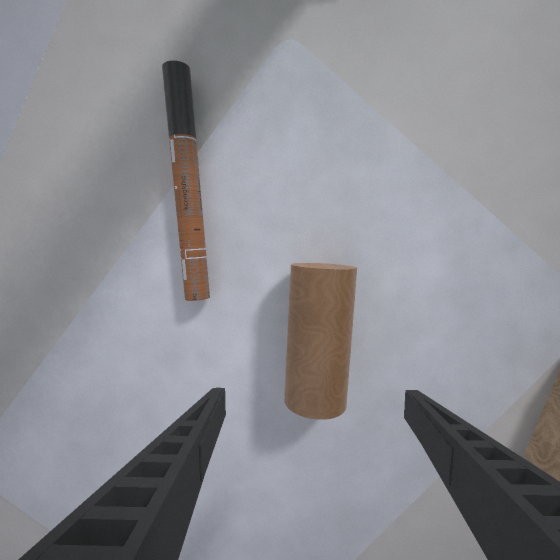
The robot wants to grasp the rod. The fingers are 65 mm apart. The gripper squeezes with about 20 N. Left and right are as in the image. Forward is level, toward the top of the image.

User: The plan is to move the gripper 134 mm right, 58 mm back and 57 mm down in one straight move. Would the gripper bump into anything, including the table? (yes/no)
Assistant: no

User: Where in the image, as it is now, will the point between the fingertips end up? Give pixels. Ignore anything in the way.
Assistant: (542, 448)

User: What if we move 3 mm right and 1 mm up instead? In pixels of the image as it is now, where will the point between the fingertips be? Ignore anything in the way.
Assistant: (323, 404)

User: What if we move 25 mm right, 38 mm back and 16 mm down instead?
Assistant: (368, 466)
